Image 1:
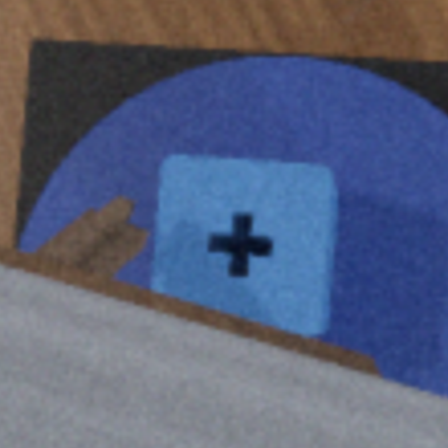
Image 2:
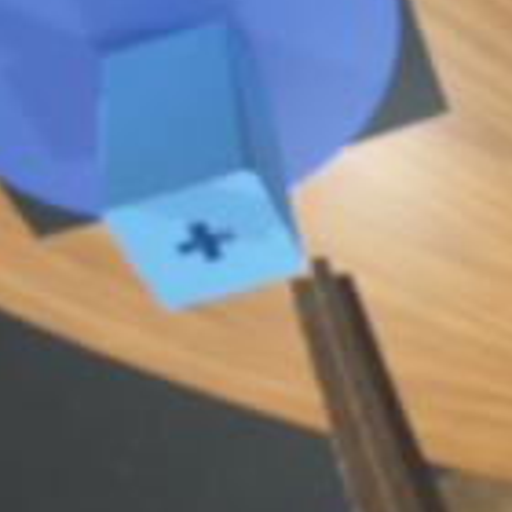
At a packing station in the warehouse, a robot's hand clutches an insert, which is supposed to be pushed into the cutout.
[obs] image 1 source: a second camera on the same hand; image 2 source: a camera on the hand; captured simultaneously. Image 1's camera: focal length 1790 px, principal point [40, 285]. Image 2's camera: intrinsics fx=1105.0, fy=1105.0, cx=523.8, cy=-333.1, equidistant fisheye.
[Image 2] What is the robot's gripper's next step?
Swing the insert's tail end 17° further from the camera, pivoting on its tip. Roll it 18° anticlockwise, as seen from its tail end. Move the insert 0.013 m to the left and 0.003 m further from the camera. Then guide it straight in.
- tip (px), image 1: [117, 227]
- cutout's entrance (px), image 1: [240, 244]
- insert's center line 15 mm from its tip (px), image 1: [82, 257]
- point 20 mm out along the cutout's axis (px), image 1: [226, 236]
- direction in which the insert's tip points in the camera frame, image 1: [0.29, -0.25, 0.92]
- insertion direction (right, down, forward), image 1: [0.19, 0.02, 0.98]
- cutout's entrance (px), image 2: [206, 243]
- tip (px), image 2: [320, 282]
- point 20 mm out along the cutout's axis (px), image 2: [223, 364]
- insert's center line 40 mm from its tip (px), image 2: [396, 501]
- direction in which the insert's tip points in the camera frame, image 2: [-0.32, -0.02, 0.95]
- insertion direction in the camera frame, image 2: [-0.31, -0.31, 0.90]
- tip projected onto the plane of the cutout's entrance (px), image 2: [305, 215]
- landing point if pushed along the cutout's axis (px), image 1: [130, 232]
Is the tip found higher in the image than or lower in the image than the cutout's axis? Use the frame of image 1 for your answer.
higher
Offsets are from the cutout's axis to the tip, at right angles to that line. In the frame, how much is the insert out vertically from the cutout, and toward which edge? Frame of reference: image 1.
2 mm, toward the top edge
